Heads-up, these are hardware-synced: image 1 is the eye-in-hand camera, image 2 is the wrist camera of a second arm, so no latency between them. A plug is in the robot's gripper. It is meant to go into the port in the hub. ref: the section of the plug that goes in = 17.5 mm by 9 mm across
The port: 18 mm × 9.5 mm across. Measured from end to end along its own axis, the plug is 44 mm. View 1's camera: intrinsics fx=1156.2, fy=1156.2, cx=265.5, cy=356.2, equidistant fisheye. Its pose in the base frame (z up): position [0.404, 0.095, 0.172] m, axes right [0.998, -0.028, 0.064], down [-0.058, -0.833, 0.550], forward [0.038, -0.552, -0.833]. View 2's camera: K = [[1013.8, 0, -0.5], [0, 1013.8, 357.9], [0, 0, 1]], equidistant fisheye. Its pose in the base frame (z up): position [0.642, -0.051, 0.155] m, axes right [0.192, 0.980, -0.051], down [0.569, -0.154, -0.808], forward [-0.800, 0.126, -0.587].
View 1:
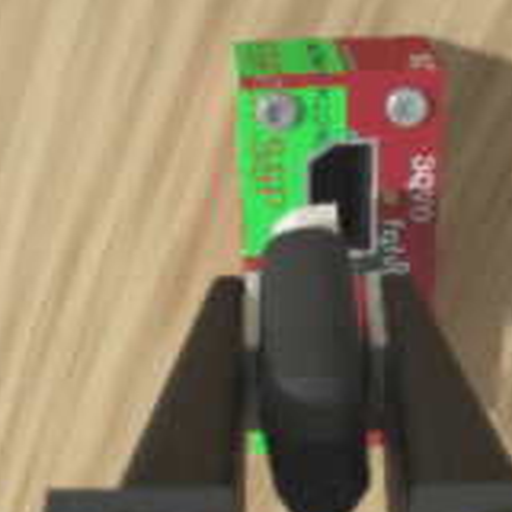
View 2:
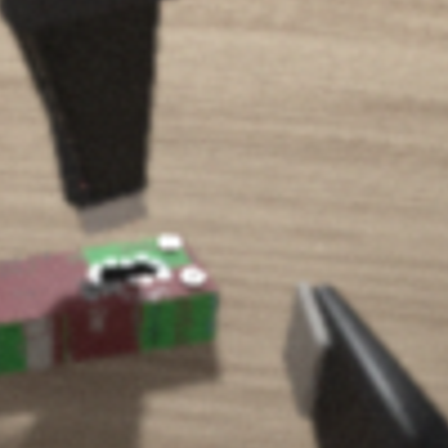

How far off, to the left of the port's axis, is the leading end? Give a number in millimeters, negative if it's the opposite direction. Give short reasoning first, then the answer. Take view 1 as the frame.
Leading end at (310, 257), port at (340, 199)
Gap along the axis ≈ 12.3 mm
Pushed straight in, it lands at (302, 218)
Its miss has a component of 41.6 px to the left
Scale that way ≈ 6.62 px/mm
Offset = 41.6 / 6.62 = 6.3 mm
Answer: +6.3

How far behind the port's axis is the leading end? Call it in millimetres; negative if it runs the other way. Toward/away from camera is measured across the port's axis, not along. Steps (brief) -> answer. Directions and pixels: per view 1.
View 1: leading end at (310, 257), port at (340, 199)
View 2: leading end at (111, 221), port at (127, 271)
Let g be the gap along the axis, d the offset away from view 1's camera, and s the offset to the right in view 1
s ≈ -6.3 mm
In view 1 it looks 6.8 mm out along the axis: 0.45 g + 0.89 d + 0.04 s = 6.8
In view 2 it looks 13.0 mm out along the axis: 0.86 g - 0.26 d - 0.45 s = 13.0
Solving: g = 12.3 mm, d = 1.7 mm
Answer: +1.7

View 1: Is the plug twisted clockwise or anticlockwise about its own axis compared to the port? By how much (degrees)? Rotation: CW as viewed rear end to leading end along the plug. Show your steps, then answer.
Across its leading end, its midline runs from (279, 260) to (341, 253)
Matched to the port, that would run from (278, 257) to (341, 256)
So it's rolled about 7° anticlockwise
Answer: 7 deg anticlockwise

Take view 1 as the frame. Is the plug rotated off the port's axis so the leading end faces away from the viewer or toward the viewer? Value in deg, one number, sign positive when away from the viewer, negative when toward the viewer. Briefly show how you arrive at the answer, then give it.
Leading end at (310, 257)
30 mm back along its center line: (315, 402)
If it were straight, that would be at (334, 376)
The difference has a component of 23.5 px away from the viewer
At about 6.71 px/mm, that's 23.5 / 6.71 = 3.5 mm
Its rear end leans asin(3.5 / 30) = 7° that way, so its leading end points toward the viewer
Answer: -7
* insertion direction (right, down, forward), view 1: [-0.06, -0.55, 0.83]
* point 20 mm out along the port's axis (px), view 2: (128, 204)
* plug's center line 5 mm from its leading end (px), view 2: (108, 204)
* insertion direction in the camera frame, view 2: [0.05, 0.81, 0.59]
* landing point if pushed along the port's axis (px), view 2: (111, 261)
